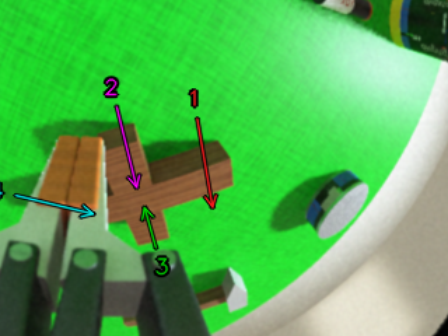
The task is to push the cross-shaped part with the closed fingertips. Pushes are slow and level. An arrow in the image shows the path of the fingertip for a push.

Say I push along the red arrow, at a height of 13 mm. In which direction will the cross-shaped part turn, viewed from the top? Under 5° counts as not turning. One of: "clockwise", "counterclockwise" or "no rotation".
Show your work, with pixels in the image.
The push goes from (197, 118) to (212, 206).
In the image, it goes mostly down.
The center of mass is at (136, 191).
The push's line passes right of the center of mass.
Pushing down, right of the center of mass, turns it clockwise.
Answer: clockwise
